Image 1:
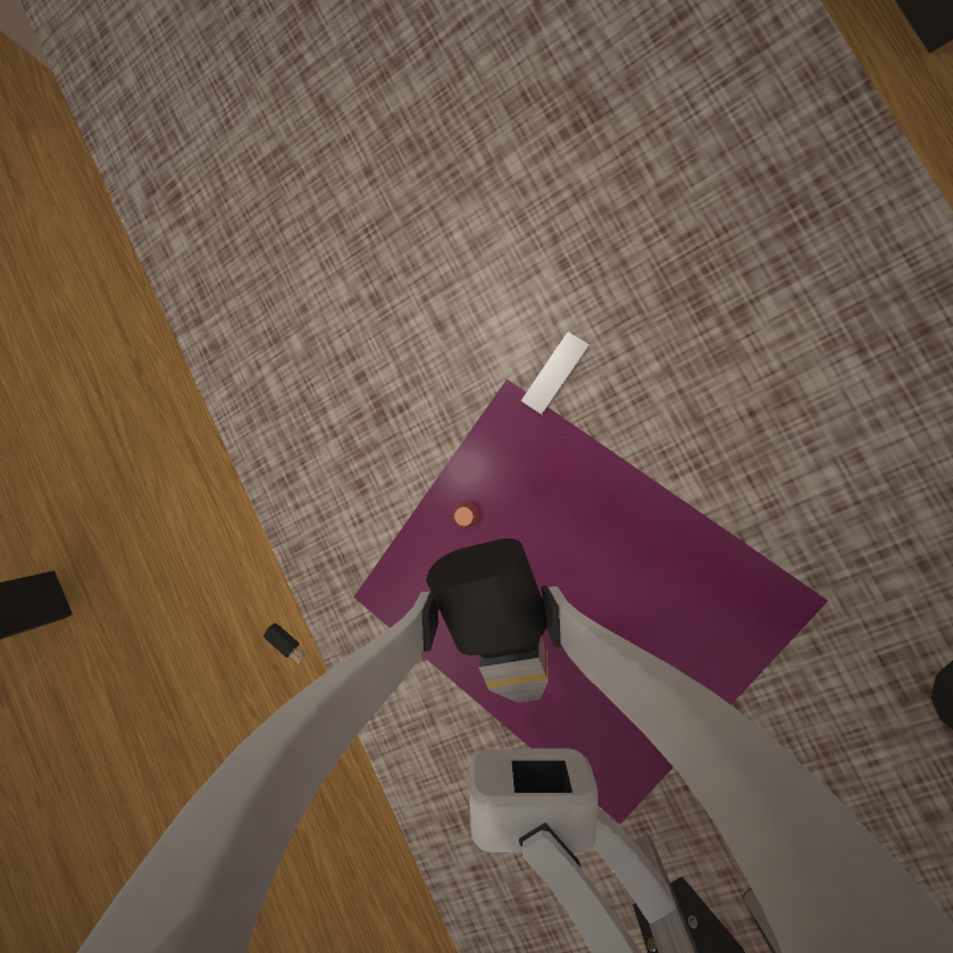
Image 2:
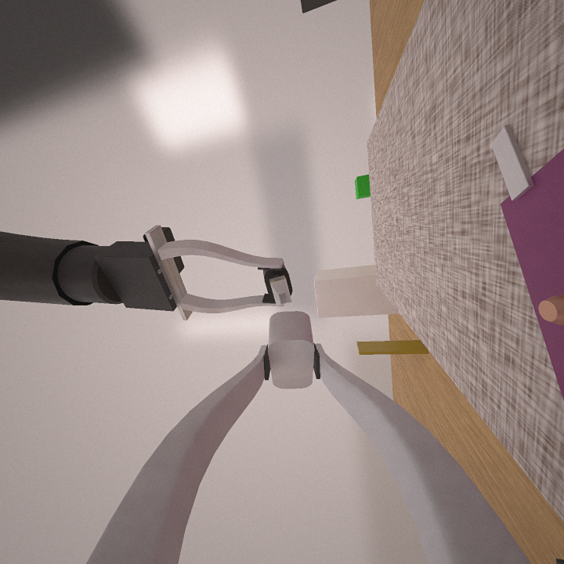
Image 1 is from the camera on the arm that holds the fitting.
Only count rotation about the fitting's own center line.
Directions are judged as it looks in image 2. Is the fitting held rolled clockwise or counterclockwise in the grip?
counterclockwise

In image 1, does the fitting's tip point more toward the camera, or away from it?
away

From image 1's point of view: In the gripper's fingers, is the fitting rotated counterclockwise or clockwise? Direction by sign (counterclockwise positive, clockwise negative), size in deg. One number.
-9
